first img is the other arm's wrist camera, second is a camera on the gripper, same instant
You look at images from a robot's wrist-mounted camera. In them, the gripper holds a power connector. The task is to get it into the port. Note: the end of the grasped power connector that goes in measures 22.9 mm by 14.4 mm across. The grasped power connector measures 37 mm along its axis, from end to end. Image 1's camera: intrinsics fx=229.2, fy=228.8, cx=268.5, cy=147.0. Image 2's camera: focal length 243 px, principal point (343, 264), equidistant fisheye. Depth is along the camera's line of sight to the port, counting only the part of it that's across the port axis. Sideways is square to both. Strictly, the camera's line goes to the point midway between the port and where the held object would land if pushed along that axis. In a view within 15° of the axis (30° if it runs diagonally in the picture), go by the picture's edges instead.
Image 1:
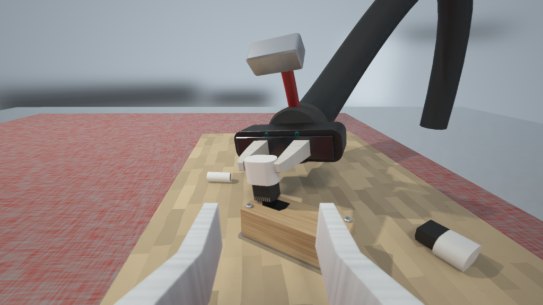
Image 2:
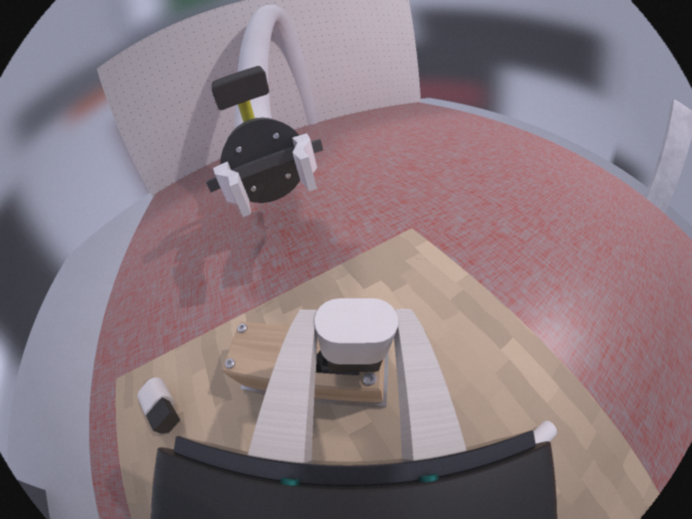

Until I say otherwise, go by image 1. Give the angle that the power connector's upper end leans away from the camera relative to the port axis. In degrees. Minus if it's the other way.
4
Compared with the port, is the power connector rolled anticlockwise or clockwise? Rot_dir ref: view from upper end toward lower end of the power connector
anticlockwise
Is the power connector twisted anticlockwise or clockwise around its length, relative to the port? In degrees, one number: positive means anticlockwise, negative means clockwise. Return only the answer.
6
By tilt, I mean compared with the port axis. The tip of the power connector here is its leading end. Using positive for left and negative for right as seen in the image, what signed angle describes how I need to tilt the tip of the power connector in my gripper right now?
8°
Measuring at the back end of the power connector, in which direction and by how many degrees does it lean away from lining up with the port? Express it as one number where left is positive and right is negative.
+8°
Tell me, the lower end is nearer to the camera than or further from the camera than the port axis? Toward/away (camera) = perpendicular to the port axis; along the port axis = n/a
further
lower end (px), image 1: (265, 197)
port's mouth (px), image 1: (274, 203)
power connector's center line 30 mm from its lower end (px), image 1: (261, 166)
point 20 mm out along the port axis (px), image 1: (275, 183)
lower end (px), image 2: (354, 358)
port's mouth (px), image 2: (337, 360)
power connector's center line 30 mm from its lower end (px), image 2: (355, 329)
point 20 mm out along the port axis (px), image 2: (328, 343)
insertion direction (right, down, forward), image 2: [0.16, 0.69, 0.71]
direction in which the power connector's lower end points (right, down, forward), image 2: [0.01, 0.69, 0.72]
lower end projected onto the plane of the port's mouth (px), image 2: (354, 361)
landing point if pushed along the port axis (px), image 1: (265, 200)
